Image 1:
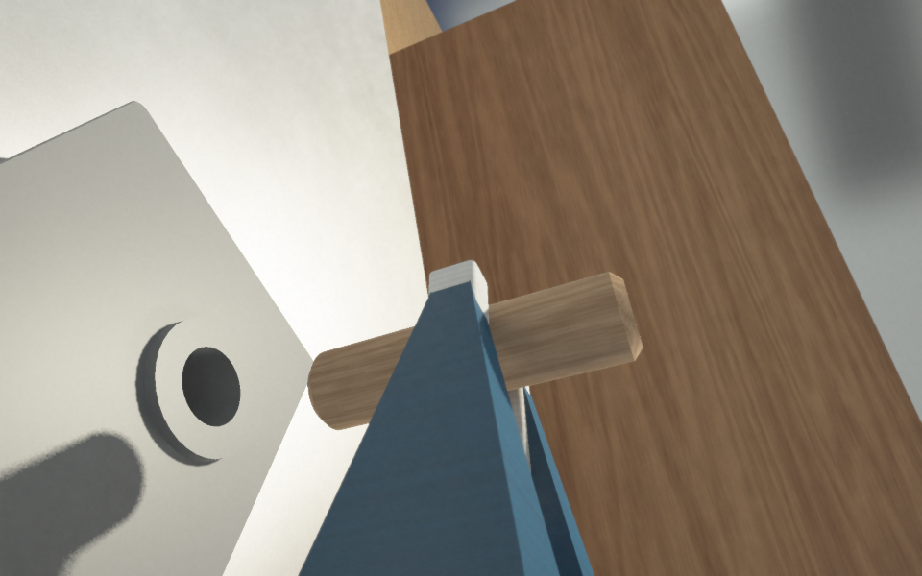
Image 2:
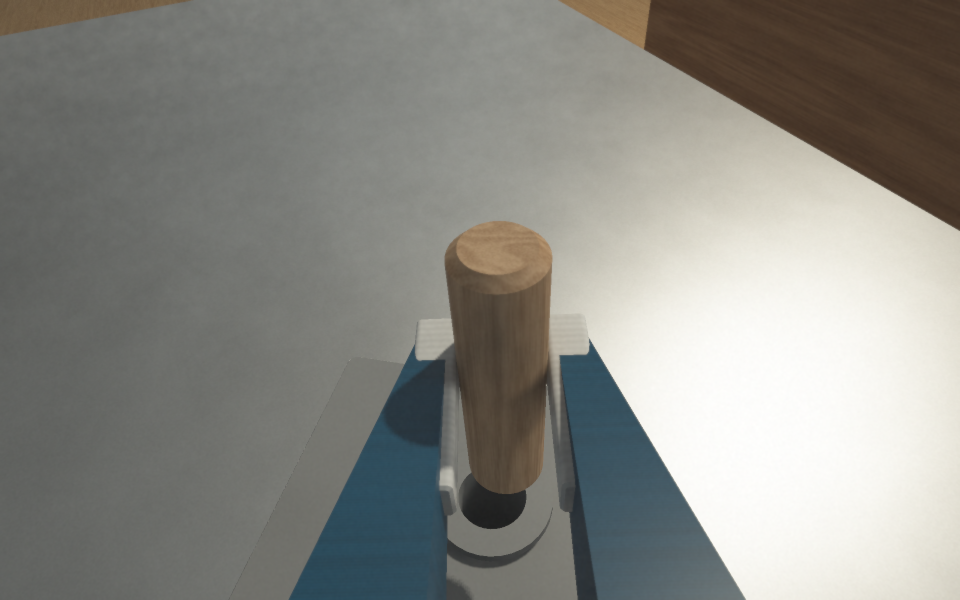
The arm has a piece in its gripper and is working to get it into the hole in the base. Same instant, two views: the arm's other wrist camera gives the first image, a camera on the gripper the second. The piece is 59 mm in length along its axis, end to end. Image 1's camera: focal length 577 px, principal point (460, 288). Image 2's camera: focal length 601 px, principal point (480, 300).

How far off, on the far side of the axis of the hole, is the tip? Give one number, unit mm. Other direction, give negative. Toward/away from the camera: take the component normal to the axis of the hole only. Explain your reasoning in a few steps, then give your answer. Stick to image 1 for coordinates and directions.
Image 1: tip at (325, 392), hole at (213, 386)
Image 2: tip at (506, 463), hole at (492, 496)
Let g be the gap along the axis, d the offset away from image 1's camera, and s the offset downward in image 1
s ≈ 7.2 mm
In image 1 it looks 18.6 mm out along the axis: 0.77 g + 0.64 d - 0.02 s = 18.6
In image 2 it looks 3.4 mm across the axis (right is positive): 0.77 d + 0.64 s = 3.4
Solving: g = 25.6 mm, d = -1.6 mm
Answer: -1.6
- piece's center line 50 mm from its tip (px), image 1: (579, 326)
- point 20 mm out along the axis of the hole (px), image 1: (295, 362)
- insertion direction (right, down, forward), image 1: [-0.93, 0.28, 0.26]
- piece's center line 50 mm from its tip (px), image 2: (499, 292)
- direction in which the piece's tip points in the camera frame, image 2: [0.05, 0.71, 0.71]
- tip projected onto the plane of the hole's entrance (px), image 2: (508, 520)
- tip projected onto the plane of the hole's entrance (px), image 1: (216, 421)
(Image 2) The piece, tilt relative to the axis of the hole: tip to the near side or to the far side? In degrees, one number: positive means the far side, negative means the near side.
1
